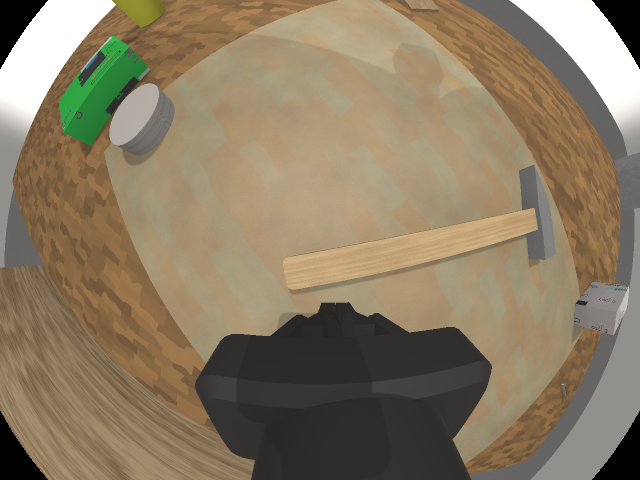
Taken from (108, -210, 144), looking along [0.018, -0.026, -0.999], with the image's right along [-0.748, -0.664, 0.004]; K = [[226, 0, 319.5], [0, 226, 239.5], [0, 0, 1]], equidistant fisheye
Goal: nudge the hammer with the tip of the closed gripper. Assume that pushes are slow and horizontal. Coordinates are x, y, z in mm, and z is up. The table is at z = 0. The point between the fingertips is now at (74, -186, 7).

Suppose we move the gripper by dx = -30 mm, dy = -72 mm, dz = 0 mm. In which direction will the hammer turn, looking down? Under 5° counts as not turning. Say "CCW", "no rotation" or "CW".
no rotation

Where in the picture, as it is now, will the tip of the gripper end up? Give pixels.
(439, 256)

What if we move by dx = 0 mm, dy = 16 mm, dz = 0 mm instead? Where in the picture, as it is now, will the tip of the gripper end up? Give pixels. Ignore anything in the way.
(318, 330)

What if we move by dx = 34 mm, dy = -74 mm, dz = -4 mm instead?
(370, 189)

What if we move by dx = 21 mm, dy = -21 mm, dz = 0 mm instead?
(332, 265)

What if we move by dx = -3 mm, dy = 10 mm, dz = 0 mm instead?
(328, 327)
